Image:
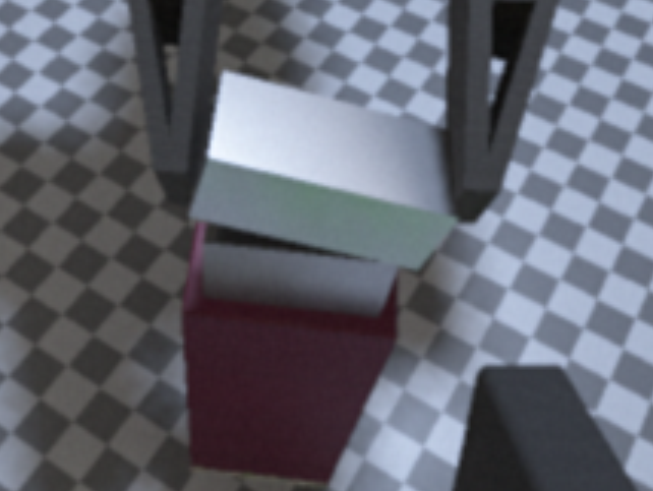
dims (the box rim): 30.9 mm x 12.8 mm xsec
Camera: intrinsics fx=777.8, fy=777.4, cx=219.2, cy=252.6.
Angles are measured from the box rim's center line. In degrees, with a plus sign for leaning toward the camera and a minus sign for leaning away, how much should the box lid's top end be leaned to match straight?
+5°
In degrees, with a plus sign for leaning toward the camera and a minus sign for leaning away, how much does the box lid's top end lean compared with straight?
-5°
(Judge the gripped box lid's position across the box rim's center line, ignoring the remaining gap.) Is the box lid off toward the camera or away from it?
toward
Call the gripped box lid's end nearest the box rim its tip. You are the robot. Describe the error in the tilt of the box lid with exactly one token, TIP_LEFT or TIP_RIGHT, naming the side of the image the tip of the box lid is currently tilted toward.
TIP_LEFT
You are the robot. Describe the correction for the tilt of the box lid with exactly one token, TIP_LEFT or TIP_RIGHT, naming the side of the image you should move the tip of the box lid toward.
TIP_RIGHT
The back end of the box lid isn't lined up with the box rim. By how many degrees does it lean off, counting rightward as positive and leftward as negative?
+12°
